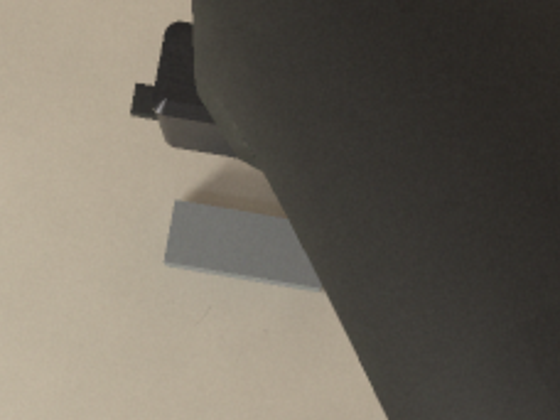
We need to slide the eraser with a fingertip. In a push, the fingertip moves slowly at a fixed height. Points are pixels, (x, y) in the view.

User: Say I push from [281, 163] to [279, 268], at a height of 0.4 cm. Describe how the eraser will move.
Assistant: It slides, and turns clockwise by about 30° (seen from above).
